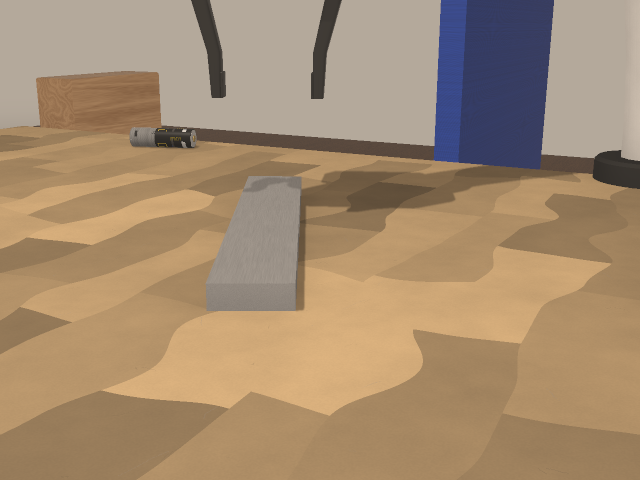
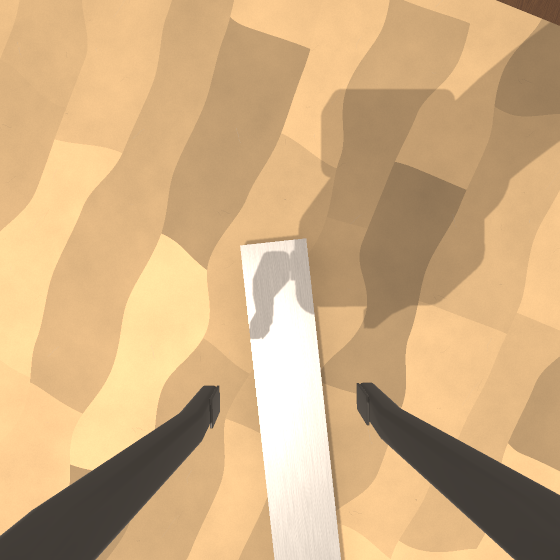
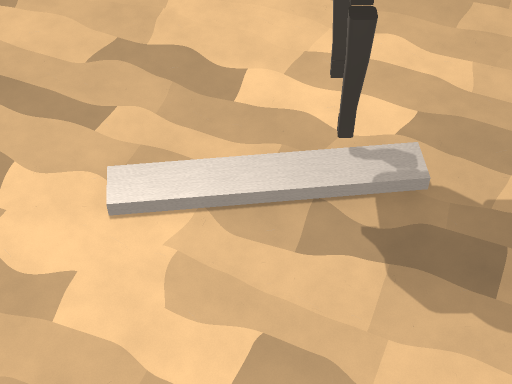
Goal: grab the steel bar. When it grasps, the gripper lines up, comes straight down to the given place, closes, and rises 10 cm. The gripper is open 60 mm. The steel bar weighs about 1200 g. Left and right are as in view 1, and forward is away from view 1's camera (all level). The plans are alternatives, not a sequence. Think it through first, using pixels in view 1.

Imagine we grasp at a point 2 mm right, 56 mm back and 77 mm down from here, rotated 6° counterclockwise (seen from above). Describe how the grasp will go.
Open fingertips: (219, 227) and (313, 226)
Their height above the table: 7 mm
Way in: clear.
The fingers overlap it by 7 mm from their tips.
Width at the pads: 42 mm
Once gripped, the pads press on it head-on.
Weight: about 1200 g
Center of mass: (266, 226), 2 mm horizontally from the middle of where it's gripped
The pads can hold that.
Answer: It's held firmly, and lifts cleanly.

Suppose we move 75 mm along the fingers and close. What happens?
Open fingertips: (227, 203) and (311, 205)
Their height above the table: 8 mm
Way in: clear.
The fingers overlap it by 6 mm from their tips.
Width at the pads: 42 mm
Once gripped, the pads press on it about 5° from head-on.
Weight: about 1200 g
Center of mass: (266, 226), 57 mm horizontally from the middle of where it's gripped
That's more twist than the pads can resist.
Answer: It swings in the fingers, since they grip too far from its center of mass.

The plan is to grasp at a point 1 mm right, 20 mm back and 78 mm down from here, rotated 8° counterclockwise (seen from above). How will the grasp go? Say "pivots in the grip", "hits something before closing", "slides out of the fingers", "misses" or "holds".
Open fingertips: (224, 216) and (312, 215)
Their height above the table: 5 mm
Way in: clear.
The fingers overlap it by 9 mm from their tips.
Width at the pads: 42 mm
Once gripped, the pads press on it head-on.
Weight: about 1200 g
Center of mass: (266, 226), 36 mm horizontally from the middle of where it's gripped
That's more twist than the pads can resist.
Answer: pivots in the grip

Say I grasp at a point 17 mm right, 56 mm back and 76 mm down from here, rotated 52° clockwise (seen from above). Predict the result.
Open fingertips: (267, 216) and (316, 236)
Their height above the table: 7 mm
Way in: a finger hits the steel bar at (259, 208).
Answer: A finger hits the steel bar on the way in.

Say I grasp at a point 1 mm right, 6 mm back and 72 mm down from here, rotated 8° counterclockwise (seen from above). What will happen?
Open fingertips: (227, 203) and (312, 202)
Their height above the table: 11 mm
Way in: clear.
The fingers overlap it by 3 mm from their tips.
Width at the pads: 42 mm
Once gripped, the pads press on it head-on.
Weight: about 1200 g
Center of mass: (266, 226), 50 mm horizontally from the middle of where it's gripped
That's more twist than the pads can resist.
Answer: It swings in the fingers, since they grip too far from its center of mass.

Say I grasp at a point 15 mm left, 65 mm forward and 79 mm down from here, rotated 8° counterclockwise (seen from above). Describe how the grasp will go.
Open fingertips: (217, 190) and (293, 190)
Their height above the table: 5 mm
Way in: a finger hits the steel bar at (294, 177).
Answer: A finger hits the steel bar on the way in.
